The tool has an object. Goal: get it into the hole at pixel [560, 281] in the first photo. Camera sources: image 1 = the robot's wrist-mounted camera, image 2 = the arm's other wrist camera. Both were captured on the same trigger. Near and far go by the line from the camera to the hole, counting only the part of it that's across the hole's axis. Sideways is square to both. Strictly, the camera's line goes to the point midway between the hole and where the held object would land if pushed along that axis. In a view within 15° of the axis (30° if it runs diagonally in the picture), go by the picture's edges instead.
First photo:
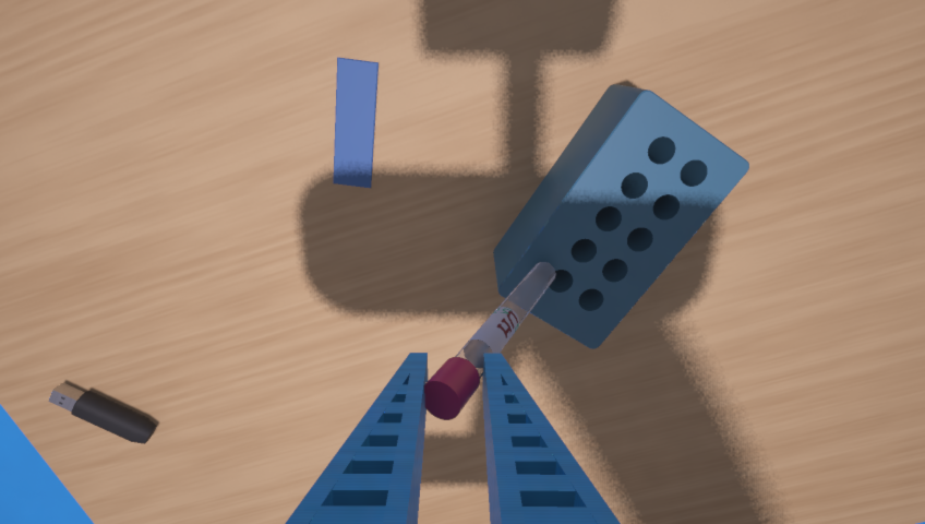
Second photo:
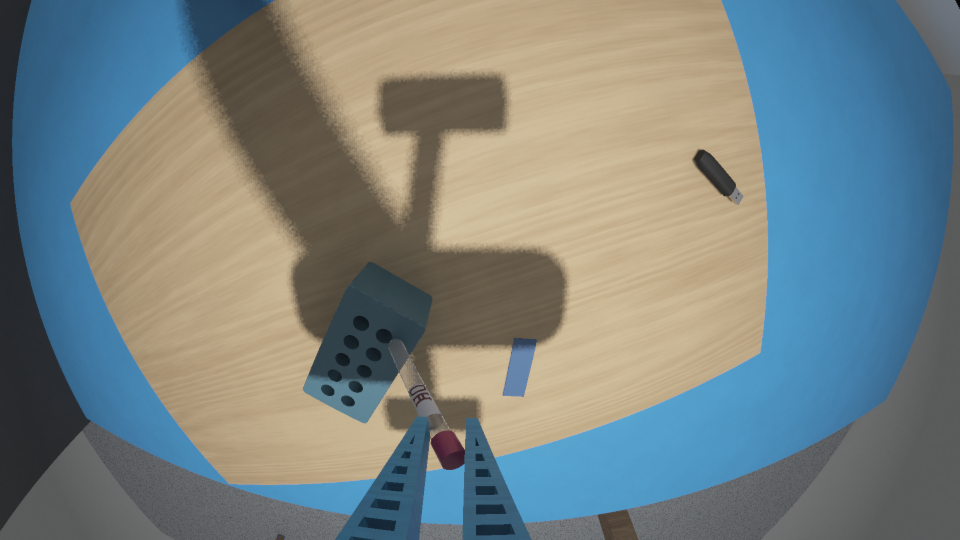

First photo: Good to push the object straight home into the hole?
No. Swing the object's back end 22° to the right and 10° further from the camera, pivoting on its tip. Move the object 4 mm to the right and 6 mm further from the camera. Then guide it straight in.

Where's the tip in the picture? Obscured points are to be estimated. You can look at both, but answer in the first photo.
(545, 271)

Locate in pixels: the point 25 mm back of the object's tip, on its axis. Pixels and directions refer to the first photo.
(523, 298)

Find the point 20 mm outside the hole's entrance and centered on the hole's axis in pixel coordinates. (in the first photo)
(570, 305)

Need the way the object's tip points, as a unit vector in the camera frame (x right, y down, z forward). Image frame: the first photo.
[0.41, -0.31, 0.85]

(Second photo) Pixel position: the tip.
(395, 345)

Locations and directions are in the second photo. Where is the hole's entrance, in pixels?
(383, 336)

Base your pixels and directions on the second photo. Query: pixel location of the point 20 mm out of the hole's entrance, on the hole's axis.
(375, 356)

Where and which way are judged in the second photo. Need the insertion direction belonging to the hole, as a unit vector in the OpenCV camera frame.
[-0.03, -0.34, 0.94]

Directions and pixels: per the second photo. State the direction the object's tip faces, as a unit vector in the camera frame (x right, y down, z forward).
[-0.43, -0.32, 0.84]

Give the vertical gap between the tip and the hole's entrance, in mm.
2 mm

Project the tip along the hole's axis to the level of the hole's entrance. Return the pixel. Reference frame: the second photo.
(395, 343)

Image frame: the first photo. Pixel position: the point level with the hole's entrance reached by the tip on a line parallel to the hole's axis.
(544, 270)
